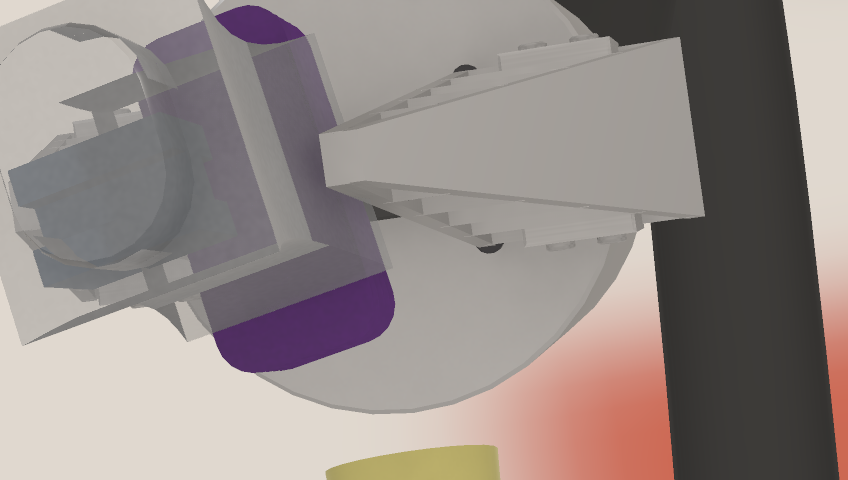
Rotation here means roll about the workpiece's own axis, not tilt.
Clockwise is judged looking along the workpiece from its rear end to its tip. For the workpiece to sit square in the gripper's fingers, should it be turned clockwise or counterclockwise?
Counterclockwise
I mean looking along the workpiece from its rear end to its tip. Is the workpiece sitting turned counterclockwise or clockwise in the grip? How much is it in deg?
Clockwise, 11.8°
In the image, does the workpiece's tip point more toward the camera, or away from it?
Toward
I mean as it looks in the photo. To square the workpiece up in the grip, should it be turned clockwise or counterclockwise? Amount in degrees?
Clockwise, 11.8°
